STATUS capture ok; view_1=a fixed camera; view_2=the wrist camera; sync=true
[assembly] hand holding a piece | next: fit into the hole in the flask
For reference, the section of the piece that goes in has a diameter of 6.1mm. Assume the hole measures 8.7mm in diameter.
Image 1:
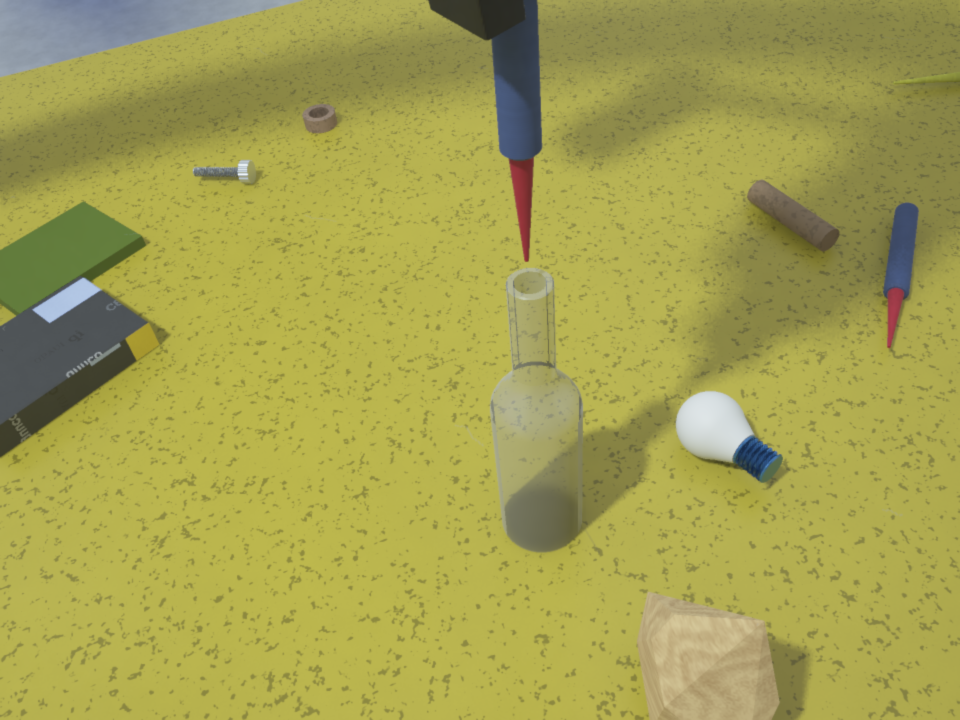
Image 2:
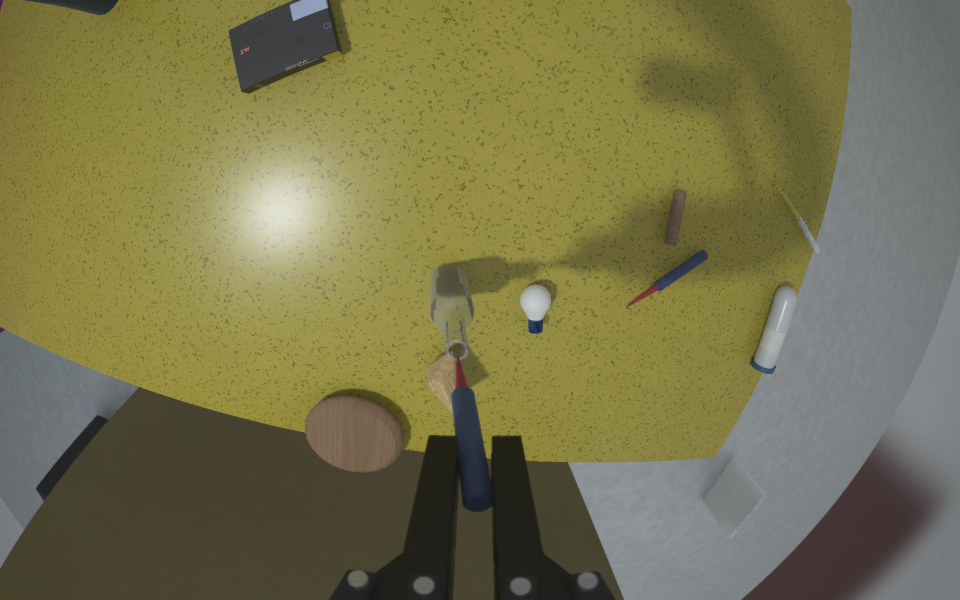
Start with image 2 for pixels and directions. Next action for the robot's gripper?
It's lined up and straight, so push it straight in.
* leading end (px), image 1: [526, 260]
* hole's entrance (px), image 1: [529, 282]
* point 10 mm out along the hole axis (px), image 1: [528, 252]
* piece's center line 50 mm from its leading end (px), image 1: [517, 77]
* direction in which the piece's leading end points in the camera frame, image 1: [0.08, 0.69, 0.72]
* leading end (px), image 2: [457, 356]
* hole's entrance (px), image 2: [457, 350]
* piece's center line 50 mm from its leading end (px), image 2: [466, 421]
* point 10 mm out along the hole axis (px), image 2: [458, 360]
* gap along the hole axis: 7.1 mm
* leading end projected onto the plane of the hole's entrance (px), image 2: [456, 349]
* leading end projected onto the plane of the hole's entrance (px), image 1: [527, 281]
